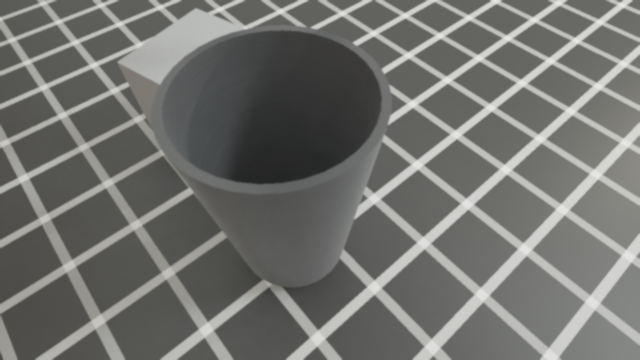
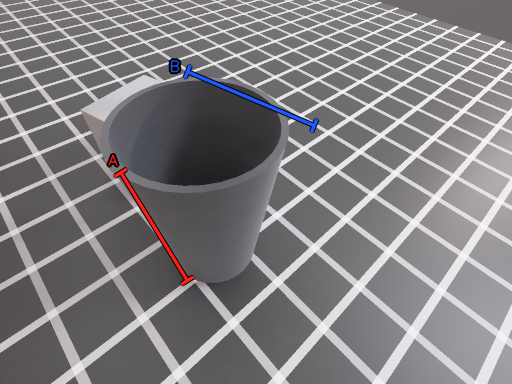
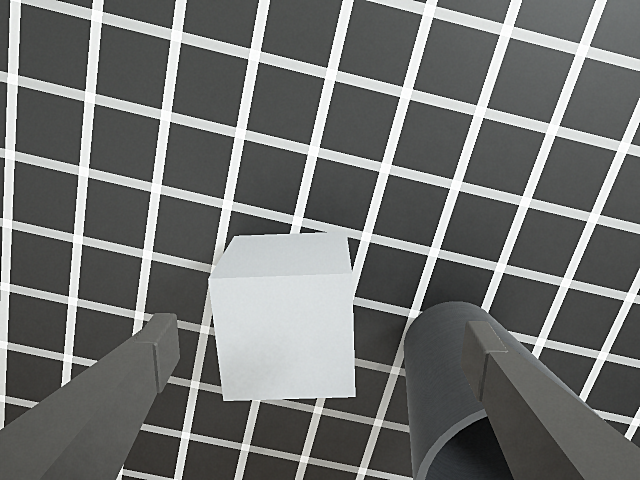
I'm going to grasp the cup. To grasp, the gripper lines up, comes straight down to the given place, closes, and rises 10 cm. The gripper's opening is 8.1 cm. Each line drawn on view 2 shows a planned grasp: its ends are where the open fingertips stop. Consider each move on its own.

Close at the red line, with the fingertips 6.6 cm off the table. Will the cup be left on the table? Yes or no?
Yes

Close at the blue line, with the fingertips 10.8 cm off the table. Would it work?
No

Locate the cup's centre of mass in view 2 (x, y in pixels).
[208, 201]
